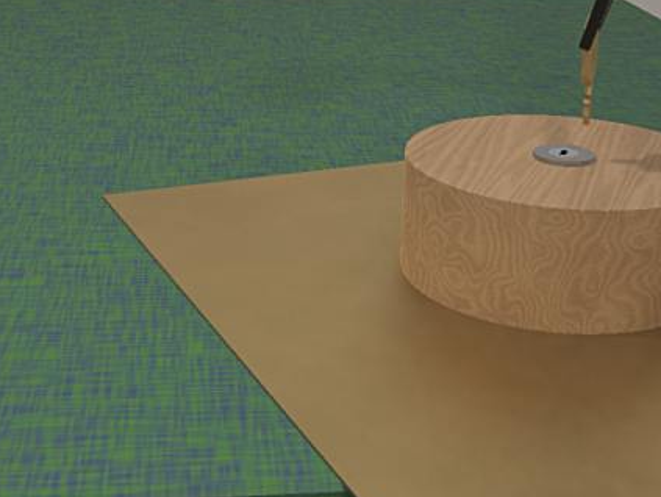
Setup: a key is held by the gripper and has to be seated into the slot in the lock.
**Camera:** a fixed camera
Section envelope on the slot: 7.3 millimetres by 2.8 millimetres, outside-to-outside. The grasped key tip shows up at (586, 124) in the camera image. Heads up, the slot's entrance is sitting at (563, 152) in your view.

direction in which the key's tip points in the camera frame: [0.00, 0.94, 0.35]
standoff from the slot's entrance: 14 mm
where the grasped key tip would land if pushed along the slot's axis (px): (583, 155)
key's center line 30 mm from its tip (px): (590, 55)
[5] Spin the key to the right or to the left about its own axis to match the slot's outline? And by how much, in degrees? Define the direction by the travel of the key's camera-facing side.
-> Hard to tell from this view: somewhere between 41° left and 3° right. A closer look or another angle would help.
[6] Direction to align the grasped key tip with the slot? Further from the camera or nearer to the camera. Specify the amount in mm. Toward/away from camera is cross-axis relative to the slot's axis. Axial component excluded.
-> Unclear from this view: somewhere between 4 mm nearer and 7 mm further. A closer look or another angle would help.
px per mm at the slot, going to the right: 2.3
